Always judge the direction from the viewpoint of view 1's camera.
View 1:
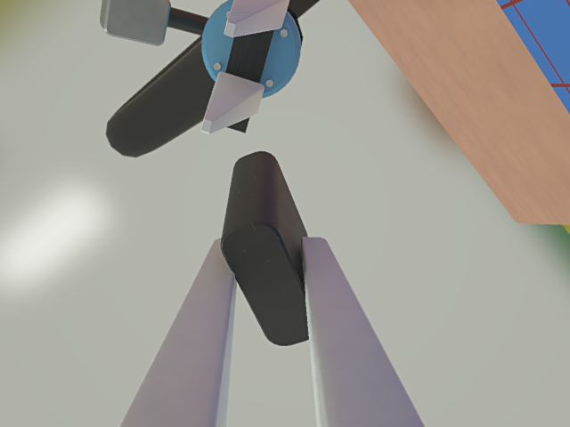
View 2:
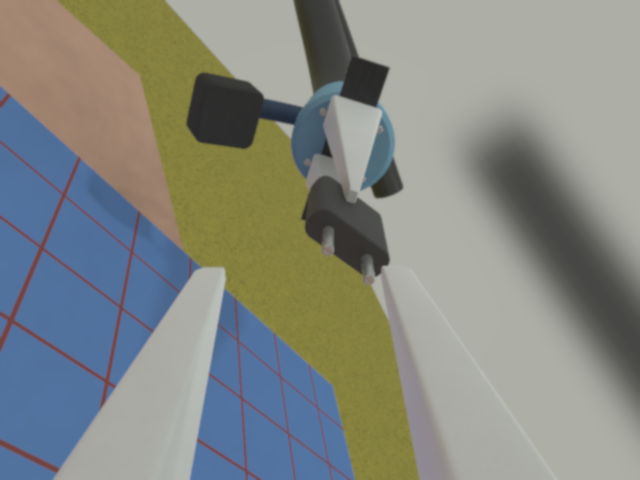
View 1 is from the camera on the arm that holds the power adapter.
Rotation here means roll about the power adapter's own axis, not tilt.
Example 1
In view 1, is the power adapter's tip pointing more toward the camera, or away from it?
away
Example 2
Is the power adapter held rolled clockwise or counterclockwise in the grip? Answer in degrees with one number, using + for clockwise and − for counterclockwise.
-21
